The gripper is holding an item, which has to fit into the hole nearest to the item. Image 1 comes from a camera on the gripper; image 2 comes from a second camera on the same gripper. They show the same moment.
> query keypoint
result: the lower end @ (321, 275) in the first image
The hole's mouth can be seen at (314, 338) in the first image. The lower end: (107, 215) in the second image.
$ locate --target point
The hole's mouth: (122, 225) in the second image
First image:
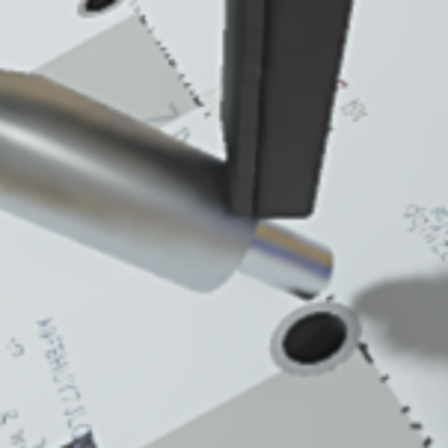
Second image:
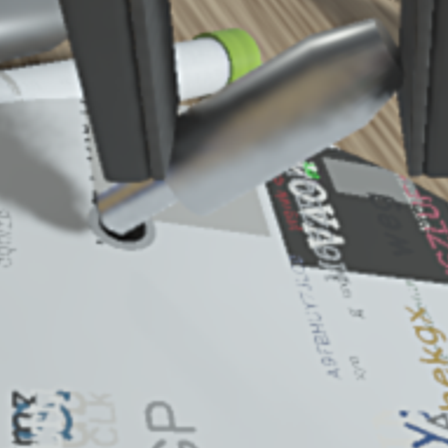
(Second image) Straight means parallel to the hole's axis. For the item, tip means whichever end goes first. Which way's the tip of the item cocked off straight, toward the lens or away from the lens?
Toward
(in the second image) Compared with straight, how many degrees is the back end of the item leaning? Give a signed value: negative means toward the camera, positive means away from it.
+7°
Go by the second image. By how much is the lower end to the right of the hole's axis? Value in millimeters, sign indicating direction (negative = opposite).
-2.1
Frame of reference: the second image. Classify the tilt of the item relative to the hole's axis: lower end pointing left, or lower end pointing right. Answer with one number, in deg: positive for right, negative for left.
-33
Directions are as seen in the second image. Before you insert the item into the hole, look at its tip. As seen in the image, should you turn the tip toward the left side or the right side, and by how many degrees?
The right side, 33 degrees
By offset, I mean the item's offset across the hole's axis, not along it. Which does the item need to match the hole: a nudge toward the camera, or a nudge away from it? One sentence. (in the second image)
It needs a nudge away from the camera.
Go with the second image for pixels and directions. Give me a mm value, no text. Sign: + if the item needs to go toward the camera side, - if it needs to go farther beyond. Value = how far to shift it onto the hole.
-3.7
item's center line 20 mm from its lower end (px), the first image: (135, 193)
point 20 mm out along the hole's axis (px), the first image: (233, 180)
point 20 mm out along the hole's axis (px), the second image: (176, 96)
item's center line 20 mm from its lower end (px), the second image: (247, 132)
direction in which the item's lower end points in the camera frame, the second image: [-0.83, 0.49, 0.24]
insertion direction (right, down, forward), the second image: [-0.39, 0.79, 0.47]
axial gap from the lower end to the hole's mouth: 3.7 mm
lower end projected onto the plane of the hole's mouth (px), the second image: (98, 237)
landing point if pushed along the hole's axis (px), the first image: (334, 302)
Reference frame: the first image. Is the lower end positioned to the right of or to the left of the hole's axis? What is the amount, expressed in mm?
3.1 mm right
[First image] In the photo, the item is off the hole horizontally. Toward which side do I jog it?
The left side
